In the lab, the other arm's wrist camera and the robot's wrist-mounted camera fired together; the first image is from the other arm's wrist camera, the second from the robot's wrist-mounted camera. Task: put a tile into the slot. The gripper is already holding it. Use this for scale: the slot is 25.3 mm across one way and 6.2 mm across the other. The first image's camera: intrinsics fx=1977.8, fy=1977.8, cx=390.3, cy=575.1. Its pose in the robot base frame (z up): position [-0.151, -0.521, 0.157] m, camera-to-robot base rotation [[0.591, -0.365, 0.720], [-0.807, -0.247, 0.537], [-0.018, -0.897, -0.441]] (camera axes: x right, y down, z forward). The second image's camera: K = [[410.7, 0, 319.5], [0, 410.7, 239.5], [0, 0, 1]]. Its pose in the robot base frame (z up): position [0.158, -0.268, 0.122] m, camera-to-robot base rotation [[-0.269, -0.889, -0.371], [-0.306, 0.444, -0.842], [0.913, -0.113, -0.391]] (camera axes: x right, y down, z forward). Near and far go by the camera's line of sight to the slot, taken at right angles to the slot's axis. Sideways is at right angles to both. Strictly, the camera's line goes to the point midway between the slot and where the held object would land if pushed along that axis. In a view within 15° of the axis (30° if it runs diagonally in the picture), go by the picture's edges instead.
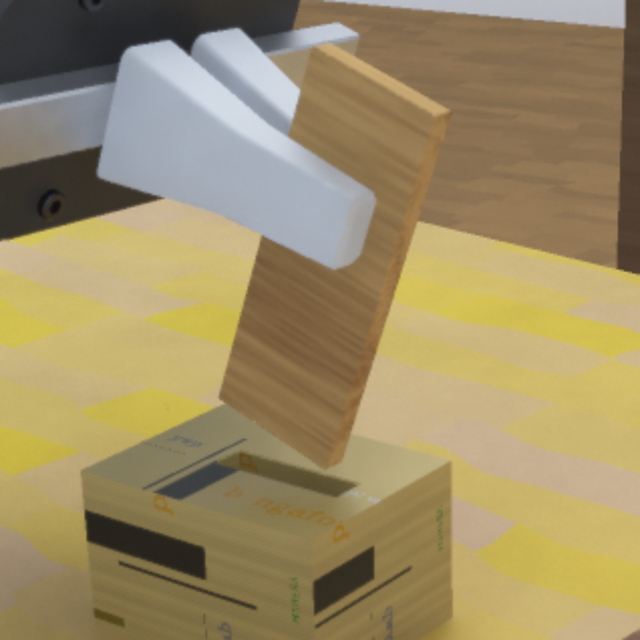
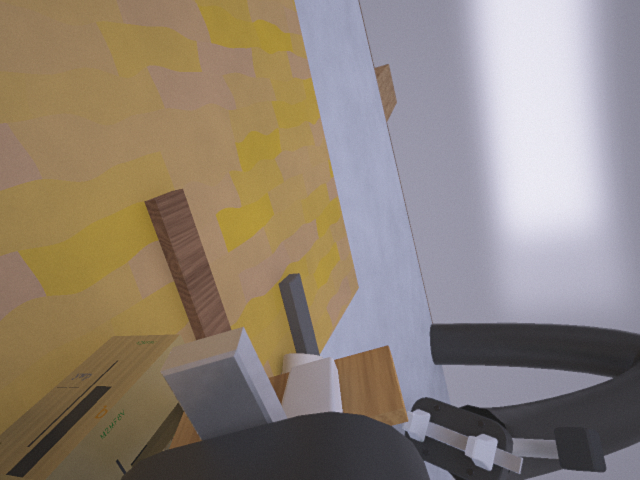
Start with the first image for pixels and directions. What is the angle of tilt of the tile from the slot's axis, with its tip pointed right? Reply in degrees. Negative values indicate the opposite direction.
-16
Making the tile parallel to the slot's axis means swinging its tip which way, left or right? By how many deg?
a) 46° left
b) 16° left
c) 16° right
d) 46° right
c
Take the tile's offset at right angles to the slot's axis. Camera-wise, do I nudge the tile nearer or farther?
nearer
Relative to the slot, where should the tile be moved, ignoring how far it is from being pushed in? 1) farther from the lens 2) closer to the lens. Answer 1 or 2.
2
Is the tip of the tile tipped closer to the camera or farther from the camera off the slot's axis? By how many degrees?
farther, 10°
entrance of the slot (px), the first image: (285, 472)
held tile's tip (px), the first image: (279, 430)
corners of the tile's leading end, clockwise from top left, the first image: (217, 398), (234, 392), (341, 463), (325, 470)
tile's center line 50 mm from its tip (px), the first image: (359, 152)
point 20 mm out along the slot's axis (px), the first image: (280, 357)
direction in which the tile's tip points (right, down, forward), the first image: [-0.27, 0.79, 0.55]
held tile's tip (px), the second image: (178, 436)
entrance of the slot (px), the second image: (166, 432)
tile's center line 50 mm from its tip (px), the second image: (353, 391)
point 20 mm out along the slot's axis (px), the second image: (224, 437)
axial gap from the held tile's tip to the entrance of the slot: 6.6 mm
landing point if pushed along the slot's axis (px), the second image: (160, 435)
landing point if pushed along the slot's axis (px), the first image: (280, 467)
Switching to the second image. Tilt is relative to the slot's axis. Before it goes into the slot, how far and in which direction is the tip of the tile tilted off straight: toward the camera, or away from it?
9° toward the camera
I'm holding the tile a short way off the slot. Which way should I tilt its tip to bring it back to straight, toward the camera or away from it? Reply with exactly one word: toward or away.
away
